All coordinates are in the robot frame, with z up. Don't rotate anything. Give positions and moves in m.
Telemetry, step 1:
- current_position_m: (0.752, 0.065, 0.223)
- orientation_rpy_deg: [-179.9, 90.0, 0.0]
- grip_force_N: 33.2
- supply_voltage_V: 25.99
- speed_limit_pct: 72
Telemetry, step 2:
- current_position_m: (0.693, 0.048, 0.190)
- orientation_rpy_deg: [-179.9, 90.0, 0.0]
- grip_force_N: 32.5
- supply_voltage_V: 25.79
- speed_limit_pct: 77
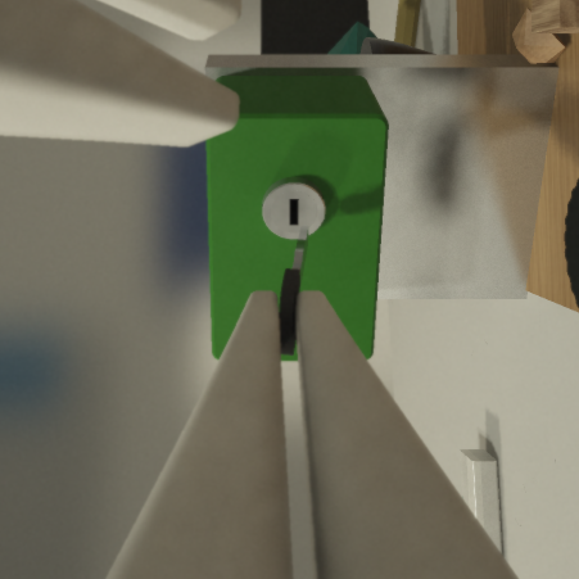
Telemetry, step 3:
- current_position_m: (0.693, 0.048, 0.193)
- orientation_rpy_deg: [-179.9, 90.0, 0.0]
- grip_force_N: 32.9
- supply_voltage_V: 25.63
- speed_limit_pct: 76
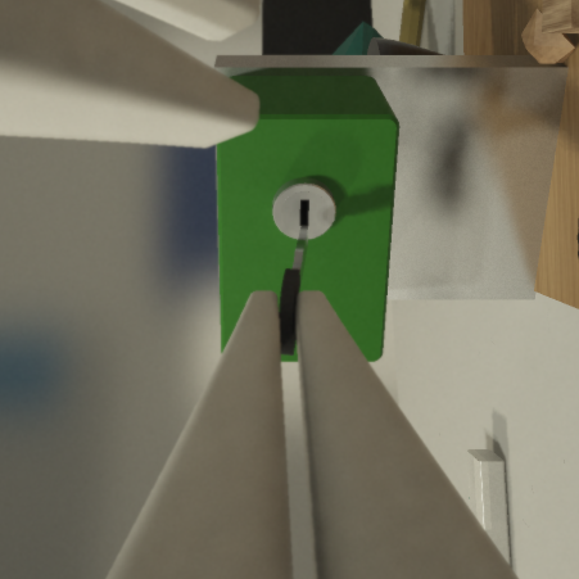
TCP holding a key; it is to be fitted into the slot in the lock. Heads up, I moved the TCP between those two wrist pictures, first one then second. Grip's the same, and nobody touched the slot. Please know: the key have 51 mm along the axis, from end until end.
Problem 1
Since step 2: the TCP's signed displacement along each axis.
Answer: (0.000, 0.000, 0.003)
